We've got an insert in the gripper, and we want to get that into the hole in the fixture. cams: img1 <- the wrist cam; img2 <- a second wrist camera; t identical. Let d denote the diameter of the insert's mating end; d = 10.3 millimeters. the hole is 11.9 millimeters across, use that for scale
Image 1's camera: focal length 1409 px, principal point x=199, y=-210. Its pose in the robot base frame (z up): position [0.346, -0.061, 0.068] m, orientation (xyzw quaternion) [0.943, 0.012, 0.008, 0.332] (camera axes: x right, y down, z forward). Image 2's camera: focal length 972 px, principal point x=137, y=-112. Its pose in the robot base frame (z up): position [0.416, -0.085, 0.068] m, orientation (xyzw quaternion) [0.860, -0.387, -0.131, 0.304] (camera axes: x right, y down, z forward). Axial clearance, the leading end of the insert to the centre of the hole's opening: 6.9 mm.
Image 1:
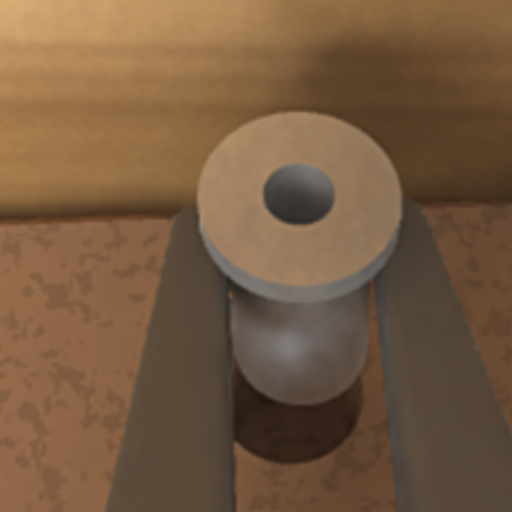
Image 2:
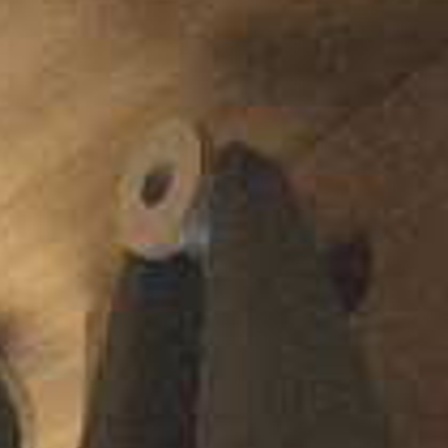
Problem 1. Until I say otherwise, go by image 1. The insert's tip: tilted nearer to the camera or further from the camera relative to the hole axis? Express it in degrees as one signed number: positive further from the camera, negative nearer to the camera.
0

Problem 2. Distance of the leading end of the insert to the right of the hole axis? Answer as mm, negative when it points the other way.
1.0
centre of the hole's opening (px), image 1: x=288, y=390
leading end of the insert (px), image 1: x=299, y=340
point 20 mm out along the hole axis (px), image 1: x=283, y=246
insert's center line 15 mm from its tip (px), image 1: x=299, y=226
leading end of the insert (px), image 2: x=293, y=243
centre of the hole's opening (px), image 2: x=333, y=270
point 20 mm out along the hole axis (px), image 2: x=193, y=209
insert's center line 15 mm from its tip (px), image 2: x=185, y=195
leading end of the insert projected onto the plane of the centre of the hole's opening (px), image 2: x=339, y=263
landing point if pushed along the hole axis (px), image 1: x=301, y=386
